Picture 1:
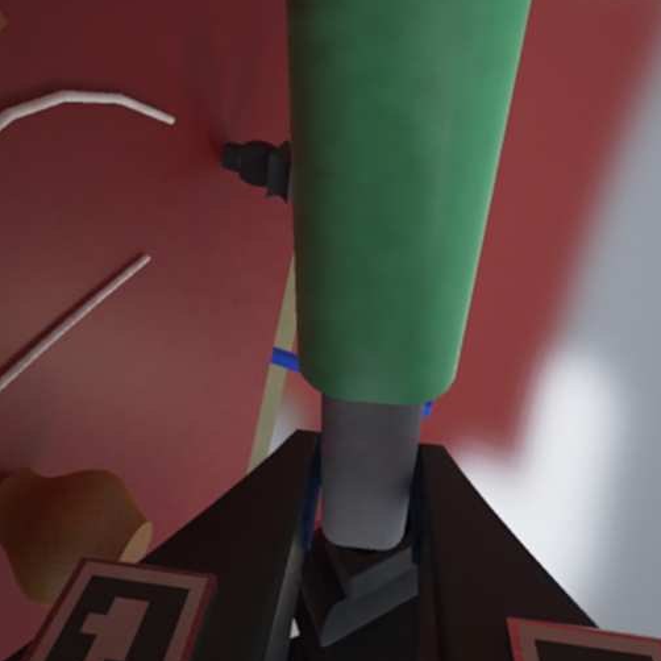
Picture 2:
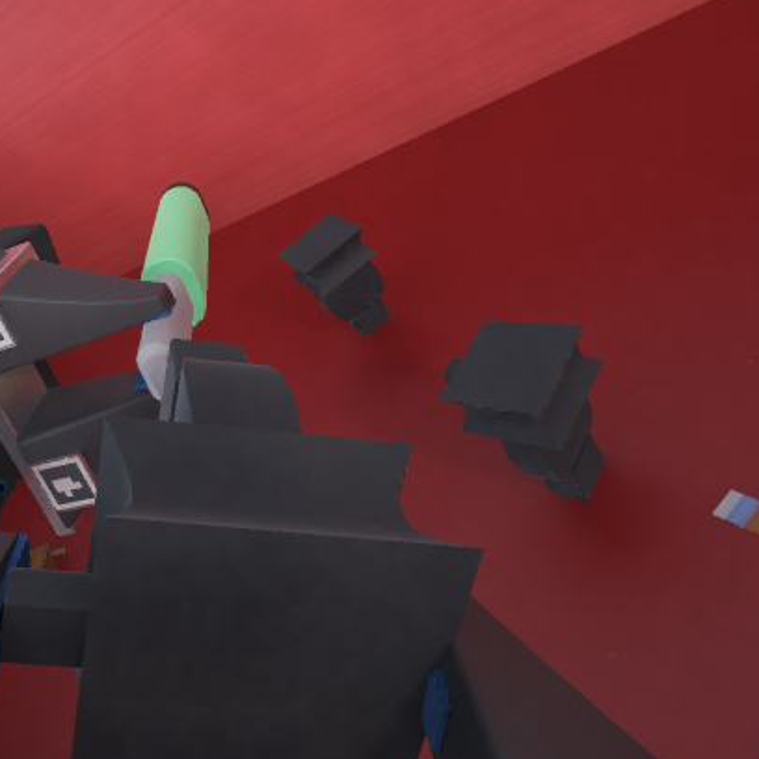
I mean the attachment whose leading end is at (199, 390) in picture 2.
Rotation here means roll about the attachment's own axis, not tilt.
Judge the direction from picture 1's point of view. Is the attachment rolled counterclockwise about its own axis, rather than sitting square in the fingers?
Yes
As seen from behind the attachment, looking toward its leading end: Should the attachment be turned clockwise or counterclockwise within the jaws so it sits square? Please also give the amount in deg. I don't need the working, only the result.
6° counterclockwise
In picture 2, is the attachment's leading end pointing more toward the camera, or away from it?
Away
